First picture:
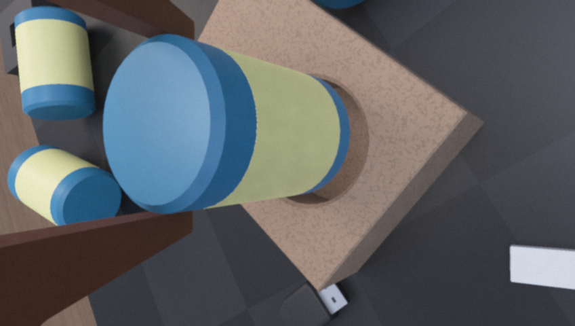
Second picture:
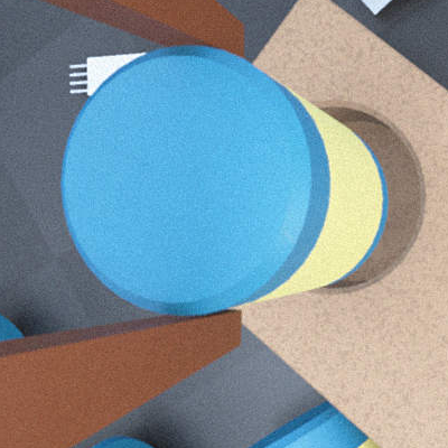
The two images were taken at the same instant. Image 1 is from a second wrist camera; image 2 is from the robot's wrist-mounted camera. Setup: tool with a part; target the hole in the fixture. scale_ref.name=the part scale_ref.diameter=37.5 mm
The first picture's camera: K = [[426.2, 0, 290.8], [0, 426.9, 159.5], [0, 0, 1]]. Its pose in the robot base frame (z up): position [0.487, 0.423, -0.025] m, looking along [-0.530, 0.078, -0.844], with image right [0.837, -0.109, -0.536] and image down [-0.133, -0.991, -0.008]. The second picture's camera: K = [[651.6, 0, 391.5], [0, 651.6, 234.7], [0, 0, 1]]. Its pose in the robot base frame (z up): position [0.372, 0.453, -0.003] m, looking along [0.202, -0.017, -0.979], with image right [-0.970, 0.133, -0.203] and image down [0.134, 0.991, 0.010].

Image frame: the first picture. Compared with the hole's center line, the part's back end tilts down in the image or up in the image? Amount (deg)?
Down, 1°

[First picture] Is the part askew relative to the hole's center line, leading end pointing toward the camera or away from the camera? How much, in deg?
Toward, 1°

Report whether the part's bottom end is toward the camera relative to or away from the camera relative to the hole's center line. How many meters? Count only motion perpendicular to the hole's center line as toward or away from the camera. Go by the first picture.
Toward, 0.0024 m

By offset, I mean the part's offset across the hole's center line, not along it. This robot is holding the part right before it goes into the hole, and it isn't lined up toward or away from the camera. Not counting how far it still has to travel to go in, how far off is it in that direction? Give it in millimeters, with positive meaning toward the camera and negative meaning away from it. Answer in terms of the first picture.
+2.4 mm

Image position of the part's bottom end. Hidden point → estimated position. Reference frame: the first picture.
(299, 134)

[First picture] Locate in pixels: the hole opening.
(305, 141)

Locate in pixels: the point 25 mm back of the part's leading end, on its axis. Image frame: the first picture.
(249, 131)

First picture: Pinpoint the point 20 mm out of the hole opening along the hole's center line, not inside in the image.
(271, 138)

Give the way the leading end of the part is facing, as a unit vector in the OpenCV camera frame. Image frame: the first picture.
[0.55, -0.01, 0.84]

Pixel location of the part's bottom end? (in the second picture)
(307, 203)

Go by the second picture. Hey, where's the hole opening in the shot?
(329, 197)

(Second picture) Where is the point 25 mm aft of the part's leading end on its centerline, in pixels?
(264, 195)

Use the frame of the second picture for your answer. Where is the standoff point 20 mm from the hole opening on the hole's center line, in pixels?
(300, 192)

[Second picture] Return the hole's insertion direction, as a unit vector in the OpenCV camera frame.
[0.20, -0.01, 0.98]

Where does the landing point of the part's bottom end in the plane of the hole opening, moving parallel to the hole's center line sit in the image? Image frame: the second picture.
(319, 204)

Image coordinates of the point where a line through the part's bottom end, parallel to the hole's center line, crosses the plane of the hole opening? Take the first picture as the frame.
(312, 136)
